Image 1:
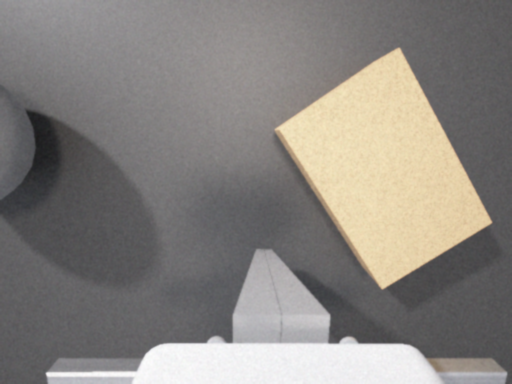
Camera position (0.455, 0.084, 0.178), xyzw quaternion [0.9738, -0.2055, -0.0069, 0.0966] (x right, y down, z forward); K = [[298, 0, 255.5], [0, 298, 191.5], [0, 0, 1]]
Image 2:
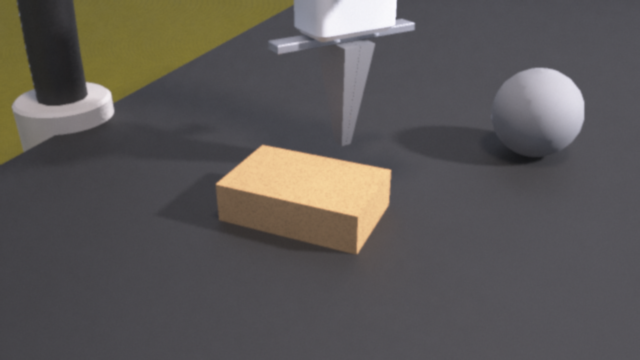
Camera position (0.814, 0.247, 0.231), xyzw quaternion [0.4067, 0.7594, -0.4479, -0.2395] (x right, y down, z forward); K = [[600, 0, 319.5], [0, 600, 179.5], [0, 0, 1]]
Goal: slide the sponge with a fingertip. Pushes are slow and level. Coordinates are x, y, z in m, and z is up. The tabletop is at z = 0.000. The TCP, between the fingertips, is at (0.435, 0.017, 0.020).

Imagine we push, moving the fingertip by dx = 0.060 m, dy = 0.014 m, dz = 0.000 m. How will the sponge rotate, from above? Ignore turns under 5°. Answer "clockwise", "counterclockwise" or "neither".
neither

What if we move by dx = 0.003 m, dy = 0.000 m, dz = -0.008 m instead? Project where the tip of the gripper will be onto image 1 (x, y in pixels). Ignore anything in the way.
(267, 249)

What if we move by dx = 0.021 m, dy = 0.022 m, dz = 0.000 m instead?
(282, 207)
